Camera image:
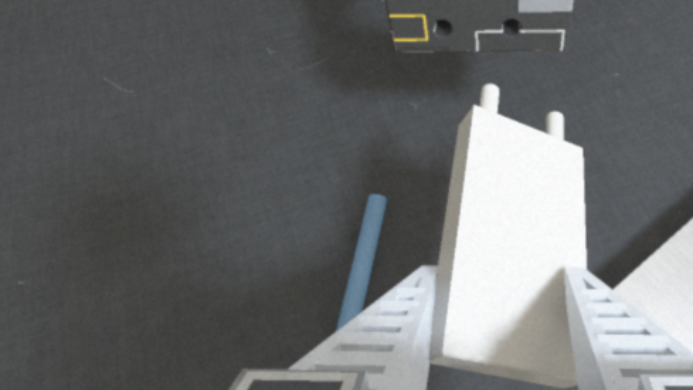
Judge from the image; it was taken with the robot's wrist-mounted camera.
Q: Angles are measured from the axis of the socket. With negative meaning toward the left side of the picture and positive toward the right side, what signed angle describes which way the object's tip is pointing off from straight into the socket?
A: +4°
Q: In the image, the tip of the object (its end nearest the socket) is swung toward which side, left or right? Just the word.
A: right
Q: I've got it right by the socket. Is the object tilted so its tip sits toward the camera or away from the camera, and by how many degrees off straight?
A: Tip toward the camera, 9°
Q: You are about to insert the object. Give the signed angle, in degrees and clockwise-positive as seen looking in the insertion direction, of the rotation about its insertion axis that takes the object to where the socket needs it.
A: -29°
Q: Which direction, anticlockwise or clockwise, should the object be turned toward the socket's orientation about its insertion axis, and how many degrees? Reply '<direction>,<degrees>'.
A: anticlockwise,29
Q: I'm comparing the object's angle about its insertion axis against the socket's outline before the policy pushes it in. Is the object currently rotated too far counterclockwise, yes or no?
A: No.
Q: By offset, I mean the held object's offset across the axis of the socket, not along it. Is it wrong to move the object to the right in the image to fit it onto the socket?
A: Yes
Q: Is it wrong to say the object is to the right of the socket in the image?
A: No
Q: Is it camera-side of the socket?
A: No.
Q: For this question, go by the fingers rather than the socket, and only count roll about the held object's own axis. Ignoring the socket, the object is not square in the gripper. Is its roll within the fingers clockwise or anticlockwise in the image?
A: Clockwise
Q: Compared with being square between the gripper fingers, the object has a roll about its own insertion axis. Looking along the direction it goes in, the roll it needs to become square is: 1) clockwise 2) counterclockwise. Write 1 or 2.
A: 2
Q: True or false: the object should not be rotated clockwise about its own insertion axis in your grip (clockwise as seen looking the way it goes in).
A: True
